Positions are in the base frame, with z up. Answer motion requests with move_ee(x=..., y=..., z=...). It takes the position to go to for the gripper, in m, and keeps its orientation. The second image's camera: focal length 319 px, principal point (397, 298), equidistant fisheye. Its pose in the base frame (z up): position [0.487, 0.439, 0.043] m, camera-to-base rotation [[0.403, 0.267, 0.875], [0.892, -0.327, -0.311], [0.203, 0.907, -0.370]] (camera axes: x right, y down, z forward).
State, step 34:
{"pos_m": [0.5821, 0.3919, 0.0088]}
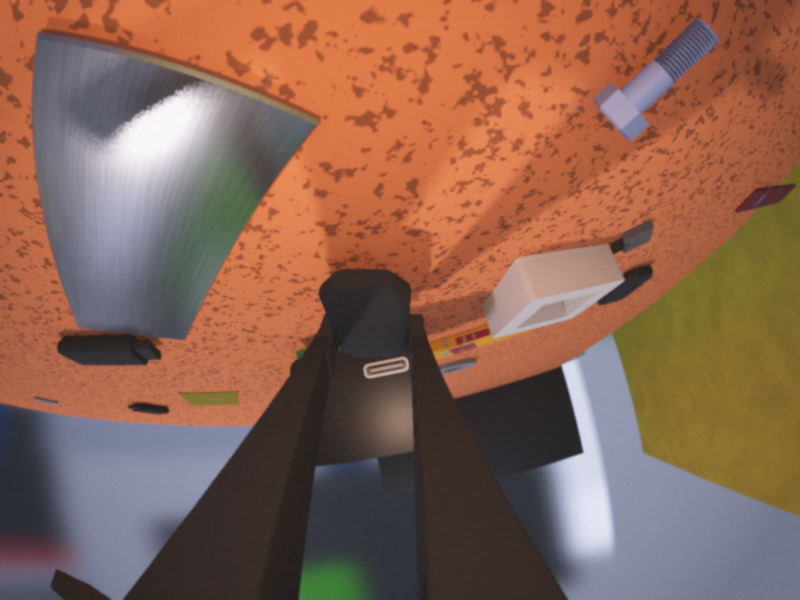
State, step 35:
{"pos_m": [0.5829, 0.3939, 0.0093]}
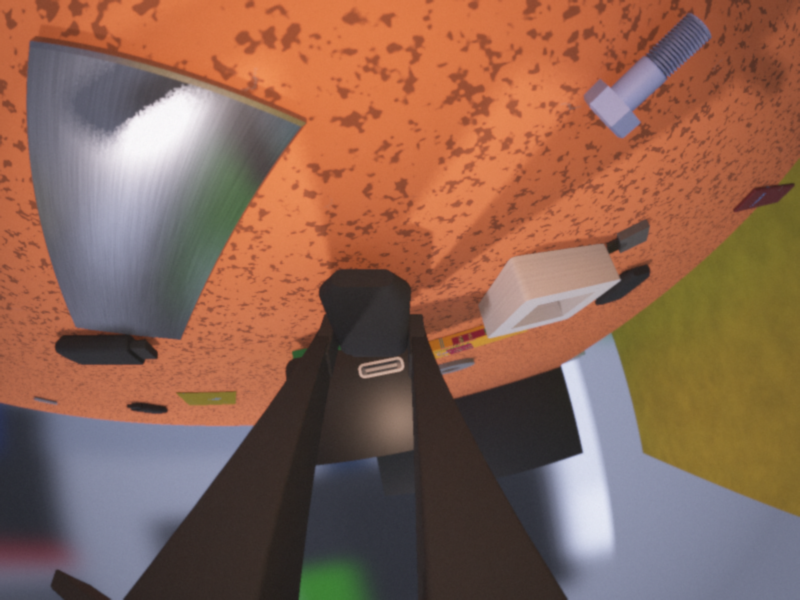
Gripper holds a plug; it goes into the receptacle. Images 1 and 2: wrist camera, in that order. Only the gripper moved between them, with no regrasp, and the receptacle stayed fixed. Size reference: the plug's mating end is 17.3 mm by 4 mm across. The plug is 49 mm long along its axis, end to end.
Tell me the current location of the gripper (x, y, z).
[0.5829, 0.3939, 0.0093]
